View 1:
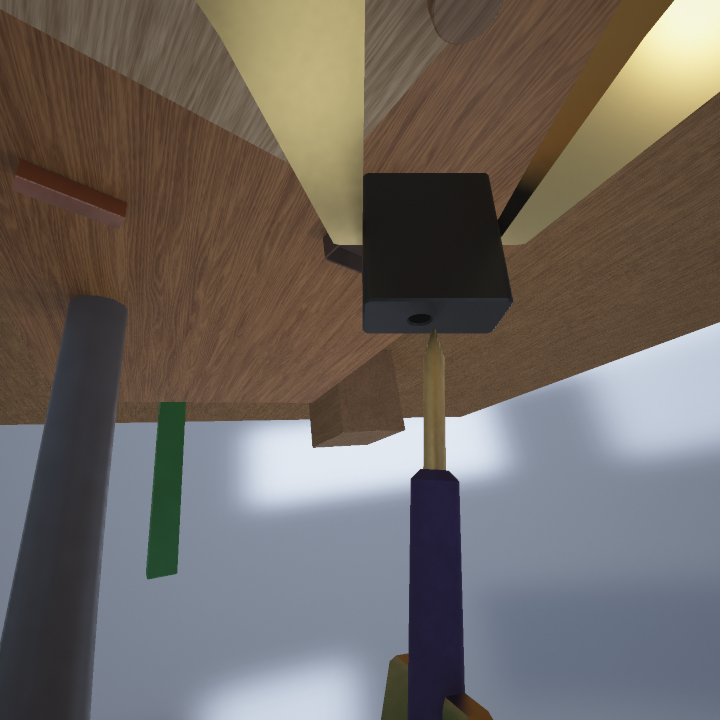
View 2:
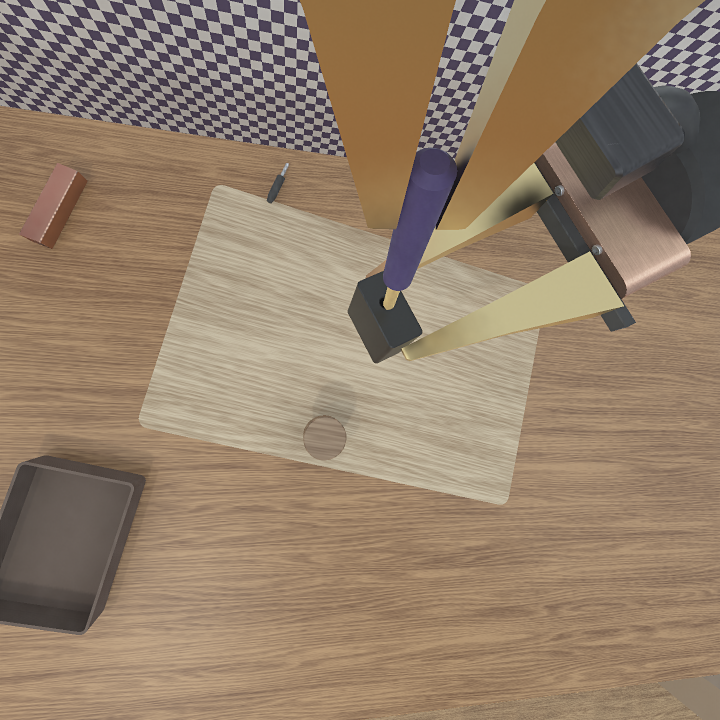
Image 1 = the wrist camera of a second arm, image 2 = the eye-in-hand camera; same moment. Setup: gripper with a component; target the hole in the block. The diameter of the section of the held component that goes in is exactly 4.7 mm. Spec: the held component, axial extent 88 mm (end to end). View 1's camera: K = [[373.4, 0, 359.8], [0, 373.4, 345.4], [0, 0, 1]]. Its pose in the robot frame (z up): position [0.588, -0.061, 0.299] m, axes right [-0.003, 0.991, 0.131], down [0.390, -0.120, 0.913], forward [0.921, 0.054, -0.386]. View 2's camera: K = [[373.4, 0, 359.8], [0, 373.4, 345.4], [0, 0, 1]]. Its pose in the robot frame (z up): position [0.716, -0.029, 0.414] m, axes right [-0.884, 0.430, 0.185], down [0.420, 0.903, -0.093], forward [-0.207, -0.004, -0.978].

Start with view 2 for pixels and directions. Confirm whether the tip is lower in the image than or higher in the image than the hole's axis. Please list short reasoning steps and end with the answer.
Tip at (387, 309), hole at (385, 302)
Gap along the axis ≈ 1.5 mm
Pushed straight in, it lands at (386, 310)
Its miss has a component of 8.2 px down in the image
Scale that way ≈ 2.23 px/mm
Offset = 8.2 / 2.23 = 3.7 mm
Final answer: lower
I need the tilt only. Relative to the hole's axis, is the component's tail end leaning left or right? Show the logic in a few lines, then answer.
Tip at (387, 309)
50 mm back along its center line: (405, 253)
If it were straight, that would be at (424, 255)
The difference has a component of 19.1 px left
At about 3.33 px/mm, that's 19.1 / 3.33 = 5.7 mm
Its tail end leans asin(5.7 / 50) = 7° that way, so its tip points right
Final answer: left
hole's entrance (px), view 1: (419, 320)
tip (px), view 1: (433, 328)
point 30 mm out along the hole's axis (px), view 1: (429, 452)
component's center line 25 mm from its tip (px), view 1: (434, 438)
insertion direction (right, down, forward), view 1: [0.00, -0.91, 0.41]
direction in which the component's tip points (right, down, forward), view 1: [0.06, -0.95, 0.32]
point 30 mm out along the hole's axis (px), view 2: (404, 273)
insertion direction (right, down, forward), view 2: [-0.15, 0.22, 0.96]
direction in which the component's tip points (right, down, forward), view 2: [-0.03, 0.23, 0.97]
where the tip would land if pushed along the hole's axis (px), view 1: (433, 323)
